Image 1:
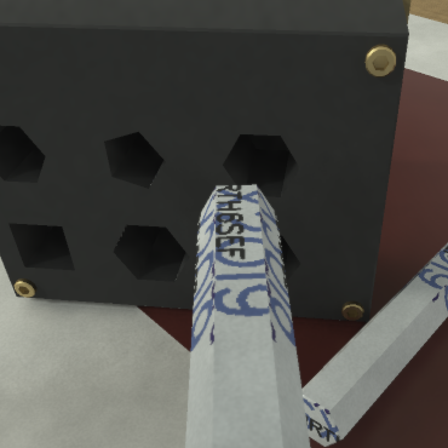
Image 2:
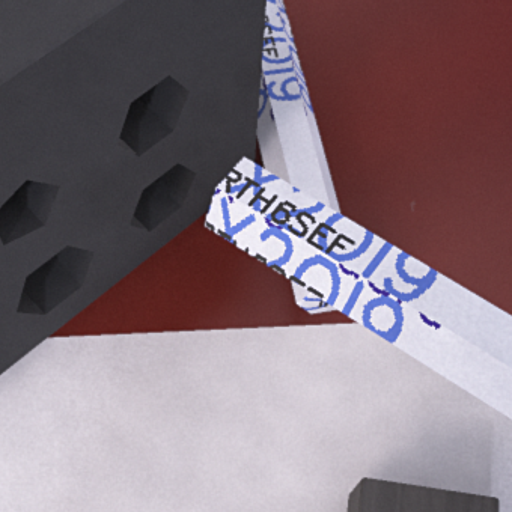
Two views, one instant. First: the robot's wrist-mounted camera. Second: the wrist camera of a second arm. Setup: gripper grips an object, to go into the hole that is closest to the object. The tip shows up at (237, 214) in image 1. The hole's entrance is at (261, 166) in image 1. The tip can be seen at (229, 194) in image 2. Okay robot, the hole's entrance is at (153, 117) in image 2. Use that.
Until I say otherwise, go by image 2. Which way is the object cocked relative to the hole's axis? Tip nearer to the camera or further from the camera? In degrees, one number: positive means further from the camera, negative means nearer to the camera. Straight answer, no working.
-2.5
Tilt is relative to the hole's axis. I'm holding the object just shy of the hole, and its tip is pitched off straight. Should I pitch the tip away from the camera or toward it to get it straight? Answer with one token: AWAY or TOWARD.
AWAY
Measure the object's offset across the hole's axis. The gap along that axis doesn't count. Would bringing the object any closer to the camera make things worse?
Yes
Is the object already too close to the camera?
Yes
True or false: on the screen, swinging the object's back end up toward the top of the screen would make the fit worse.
True
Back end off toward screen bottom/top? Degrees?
Toward screen top, 10.4°
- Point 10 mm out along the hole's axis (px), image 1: (255, 186)
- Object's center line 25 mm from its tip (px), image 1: (240, 283)
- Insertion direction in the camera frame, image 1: [0.11, -0.66, 0.75]
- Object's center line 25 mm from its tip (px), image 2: (335, 259)
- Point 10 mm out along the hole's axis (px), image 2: (185, 146)
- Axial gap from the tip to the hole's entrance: 25.4 mm
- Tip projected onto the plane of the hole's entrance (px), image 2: (145, 117)
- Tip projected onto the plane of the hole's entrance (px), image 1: (253, 160)
